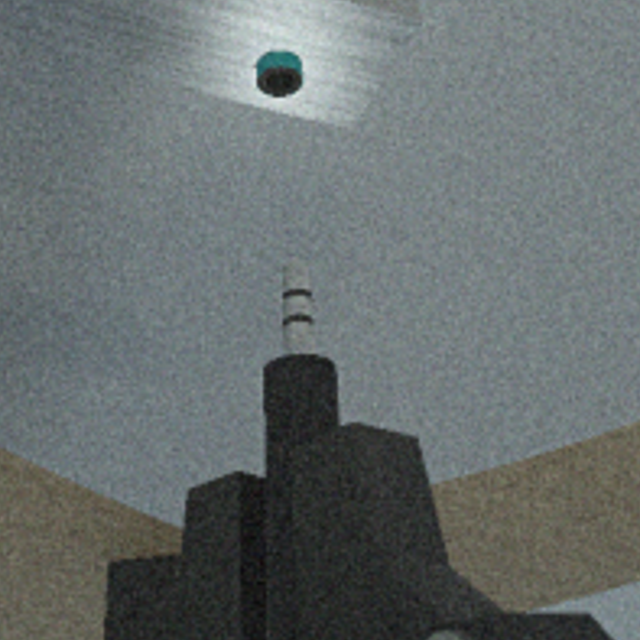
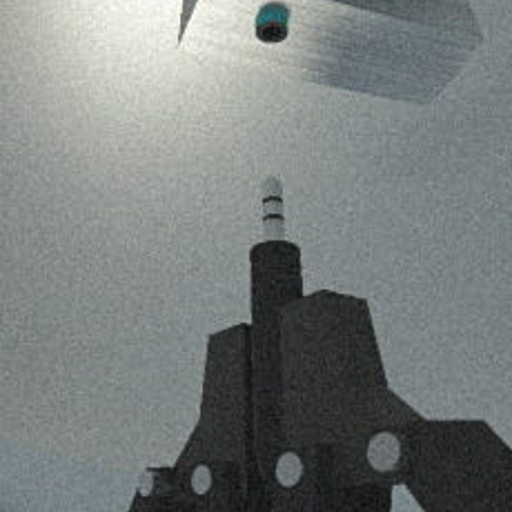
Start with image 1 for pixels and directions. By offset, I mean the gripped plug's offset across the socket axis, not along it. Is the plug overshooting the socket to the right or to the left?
right
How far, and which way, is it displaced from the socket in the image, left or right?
1.2 mm right
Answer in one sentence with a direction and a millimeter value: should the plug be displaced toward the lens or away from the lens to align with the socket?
It should be displaced 3.2 mm away from the lens.
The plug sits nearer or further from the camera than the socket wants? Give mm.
Nearer, 3.2 mm.
